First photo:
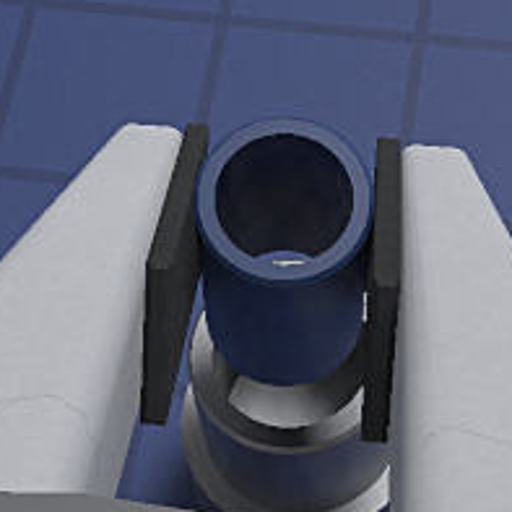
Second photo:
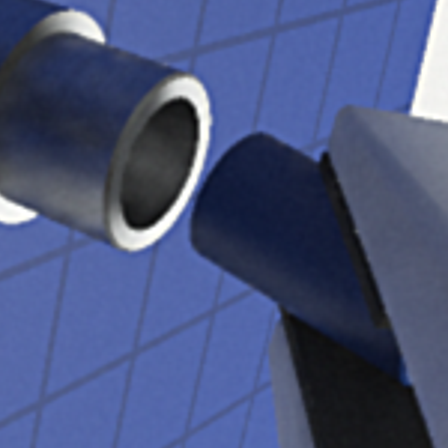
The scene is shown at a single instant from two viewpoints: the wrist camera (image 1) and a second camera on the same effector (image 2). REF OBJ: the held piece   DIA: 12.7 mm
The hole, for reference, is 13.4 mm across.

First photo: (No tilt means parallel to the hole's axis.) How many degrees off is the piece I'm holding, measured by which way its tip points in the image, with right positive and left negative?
-3°
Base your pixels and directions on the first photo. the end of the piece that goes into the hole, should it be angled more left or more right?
right
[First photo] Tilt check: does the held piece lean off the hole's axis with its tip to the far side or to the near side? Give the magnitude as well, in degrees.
far side, 8°
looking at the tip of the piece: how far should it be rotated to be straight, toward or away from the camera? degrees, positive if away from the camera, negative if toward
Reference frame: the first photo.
-8°
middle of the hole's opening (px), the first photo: [291, 351]
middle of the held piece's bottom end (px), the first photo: [284, 308]
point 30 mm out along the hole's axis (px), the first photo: [262, 169]
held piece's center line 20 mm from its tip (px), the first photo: [283, 217]
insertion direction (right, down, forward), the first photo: [0.08, 0.58, 0.81]
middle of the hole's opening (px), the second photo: [161, 164]
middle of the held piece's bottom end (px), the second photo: [235, 195]
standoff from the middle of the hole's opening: 8.3 mm
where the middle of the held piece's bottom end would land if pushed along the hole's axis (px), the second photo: [160, 164]
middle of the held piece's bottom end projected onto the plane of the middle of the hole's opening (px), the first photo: [291, 353]
